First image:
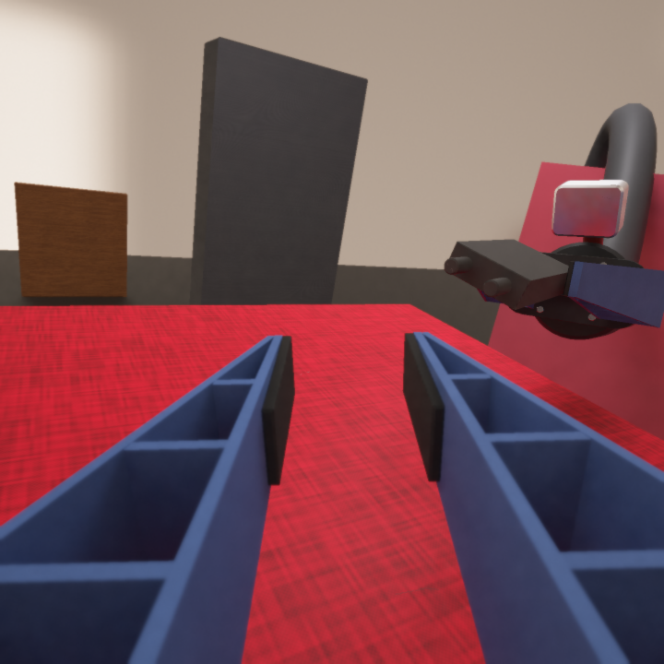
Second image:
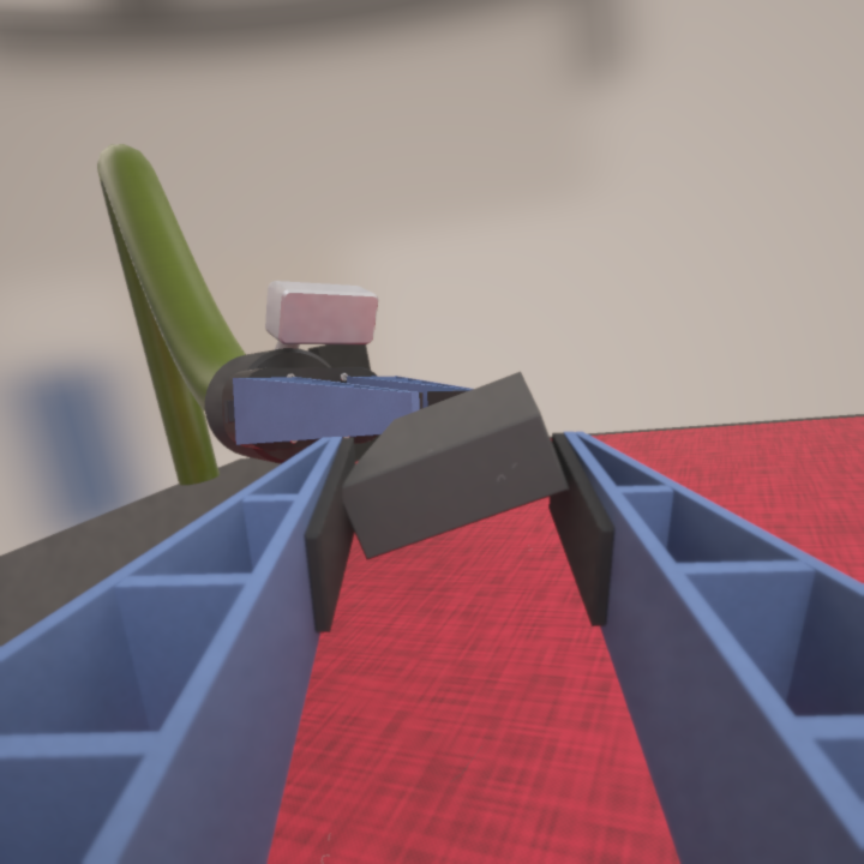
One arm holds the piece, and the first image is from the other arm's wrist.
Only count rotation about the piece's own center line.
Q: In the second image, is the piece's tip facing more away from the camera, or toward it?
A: Away

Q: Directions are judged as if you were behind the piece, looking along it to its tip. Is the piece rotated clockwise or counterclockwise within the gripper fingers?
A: Counterclockwise
